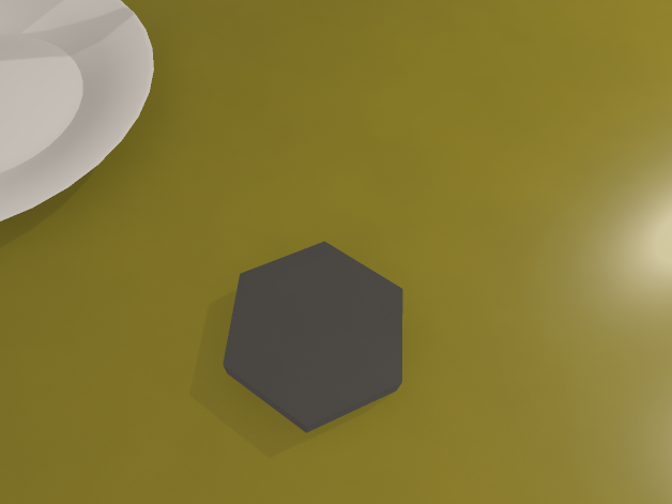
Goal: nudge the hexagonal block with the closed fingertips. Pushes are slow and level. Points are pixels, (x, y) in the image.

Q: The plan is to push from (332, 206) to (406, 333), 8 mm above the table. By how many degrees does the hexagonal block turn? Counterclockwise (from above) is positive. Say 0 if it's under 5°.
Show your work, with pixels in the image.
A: In the image, it goes mostly down.
The center of mass is at (316, 330).
The push's line passes right of the center of mass.
Pushing down, right of the center of mass, turns it clockwise.
Answer: -23
